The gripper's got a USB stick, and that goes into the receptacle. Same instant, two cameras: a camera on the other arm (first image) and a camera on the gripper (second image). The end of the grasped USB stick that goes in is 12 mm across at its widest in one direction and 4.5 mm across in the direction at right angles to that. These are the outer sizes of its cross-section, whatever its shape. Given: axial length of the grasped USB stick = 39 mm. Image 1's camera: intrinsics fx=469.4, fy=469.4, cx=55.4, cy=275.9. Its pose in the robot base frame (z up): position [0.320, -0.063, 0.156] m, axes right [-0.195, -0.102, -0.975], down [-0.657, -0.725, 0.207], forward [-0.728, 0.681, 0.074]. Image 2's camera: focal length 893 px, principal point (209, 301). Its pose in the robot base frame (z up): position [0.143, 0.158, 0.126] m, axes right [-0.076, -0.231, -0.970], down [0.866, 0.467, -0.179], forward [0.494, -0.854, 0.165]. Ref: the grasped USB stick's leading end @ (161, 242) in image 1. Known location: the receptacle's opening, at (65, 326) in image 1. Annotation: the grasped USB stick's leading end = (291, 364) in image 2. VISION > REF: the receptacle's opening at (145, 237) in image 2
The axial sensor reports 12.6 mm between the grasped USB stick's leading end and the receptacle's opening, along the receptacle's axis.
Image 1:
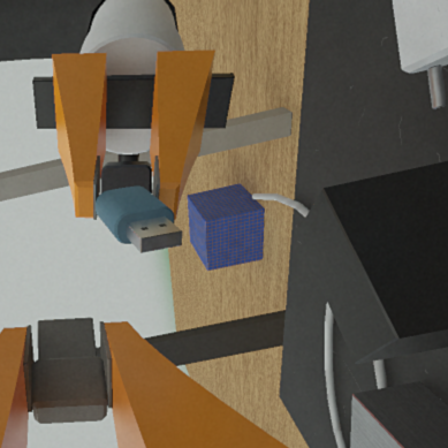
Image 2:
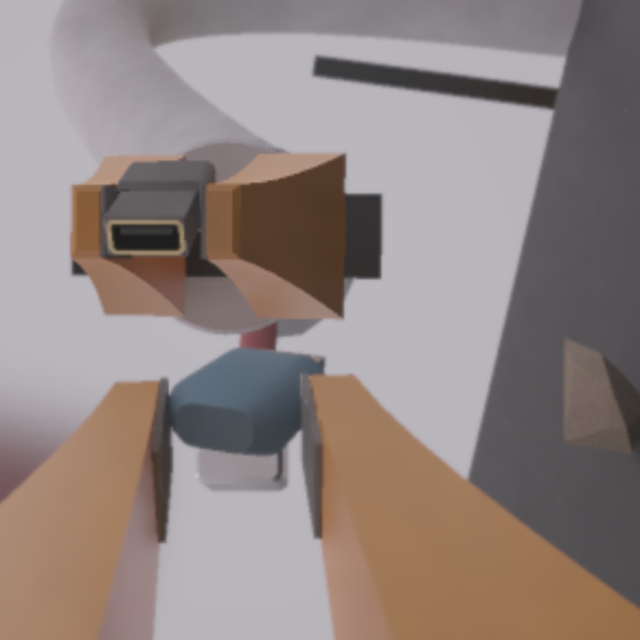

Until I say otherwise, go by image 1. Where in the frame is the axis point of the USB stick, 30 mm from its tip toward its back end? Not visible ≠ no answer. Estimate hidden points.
(125, 206)

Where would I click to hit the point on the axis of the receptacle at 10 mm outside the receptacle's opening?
(64, 298)

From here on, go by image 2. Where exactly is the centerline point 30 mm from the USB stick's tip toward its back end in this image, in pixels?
(235, 410)

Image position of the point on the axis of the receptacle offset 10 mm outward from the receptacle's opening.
(132, 261)

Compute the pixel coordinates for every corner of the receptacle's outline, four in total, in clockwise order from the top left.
(110, 224), (178, 224), (181, 250), (113, 250)

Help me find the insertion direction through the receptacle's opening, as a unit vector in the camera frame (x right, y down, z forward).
[0.16, -0.48, 0.86]

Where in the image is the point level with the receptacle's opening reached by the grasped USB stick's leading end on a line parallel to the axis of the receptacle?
(296, 328)

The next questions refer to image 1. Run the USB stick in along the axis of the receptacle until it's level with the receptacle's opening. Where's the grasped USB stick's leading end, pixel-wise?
(170, 276)

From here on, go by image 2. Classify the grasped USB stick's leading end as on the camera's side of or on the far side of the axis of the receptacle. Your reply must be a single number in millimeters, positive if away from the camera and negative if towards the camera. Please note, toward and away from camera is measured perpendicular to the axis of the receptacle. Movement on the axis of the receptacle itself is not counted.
8

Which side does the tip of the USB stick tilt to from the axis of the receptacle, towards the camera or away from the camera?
away

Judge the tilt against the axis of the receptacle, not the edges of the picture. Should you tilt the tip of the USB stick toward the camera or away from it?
toward

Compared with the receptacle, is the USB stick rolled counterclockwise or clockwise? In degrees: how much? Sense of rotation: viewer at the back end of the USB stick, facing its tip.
clockwise, 1°

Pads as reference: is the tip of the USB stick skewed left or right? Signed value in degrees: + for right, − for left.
19

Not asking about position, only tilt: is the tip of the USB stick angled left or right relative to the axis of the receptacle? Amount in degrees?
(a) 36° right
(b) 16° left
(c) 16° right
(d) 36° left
c

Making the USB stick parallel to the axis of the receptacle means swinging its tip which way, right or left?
left

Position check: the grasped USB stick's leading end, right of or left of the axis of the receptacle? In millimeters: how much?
right, 32 mm

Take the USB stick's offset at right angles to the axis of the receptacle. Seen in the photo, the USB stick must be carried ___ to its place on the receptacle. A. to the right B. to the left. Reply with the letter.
B

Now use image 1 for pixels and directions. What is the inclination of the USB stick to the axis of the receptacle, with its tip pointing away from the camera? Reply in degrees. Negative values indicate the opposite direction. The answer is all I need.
-18
